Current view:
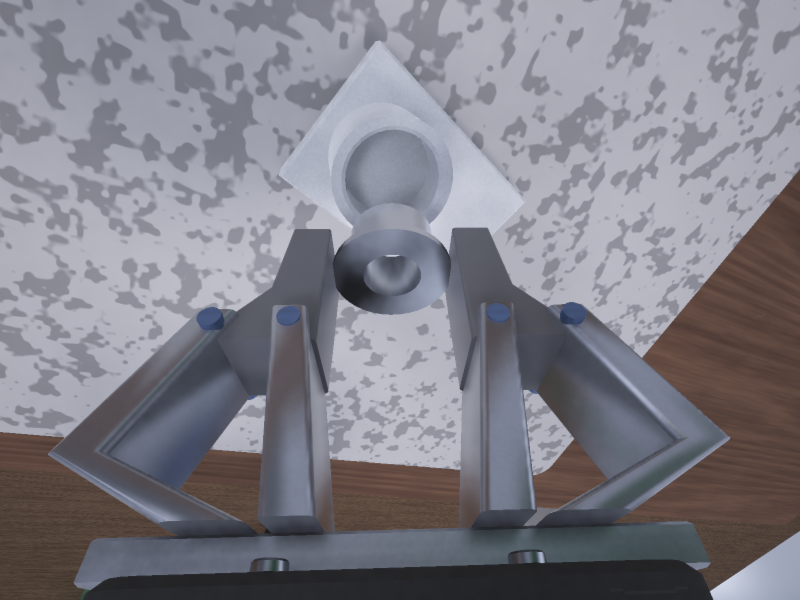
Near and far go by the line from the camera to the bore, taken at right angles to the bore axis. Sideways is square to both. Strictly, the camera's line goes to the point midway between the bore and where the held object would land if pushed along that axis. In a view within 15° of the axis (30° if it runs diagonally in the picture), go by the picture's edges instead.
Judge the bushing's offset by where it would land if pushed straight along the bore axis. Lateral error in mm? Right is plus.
-7.7 mm

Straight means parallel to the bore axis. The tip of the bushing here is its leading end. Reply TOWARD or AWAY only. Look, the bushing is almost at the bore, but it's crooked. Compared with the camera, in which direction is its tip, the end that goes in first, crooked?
TOWARD

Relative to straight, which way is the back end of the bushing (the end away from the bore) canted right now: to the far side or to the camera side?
Far side

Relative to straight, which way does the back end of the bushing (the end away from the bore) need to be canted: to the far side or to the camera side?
Camera side

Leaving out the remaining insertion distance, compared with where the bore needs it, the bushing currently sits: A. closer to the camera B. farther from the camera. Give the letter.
B

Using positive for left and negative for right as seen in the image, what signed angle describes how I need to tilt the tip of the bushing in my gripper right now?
14°
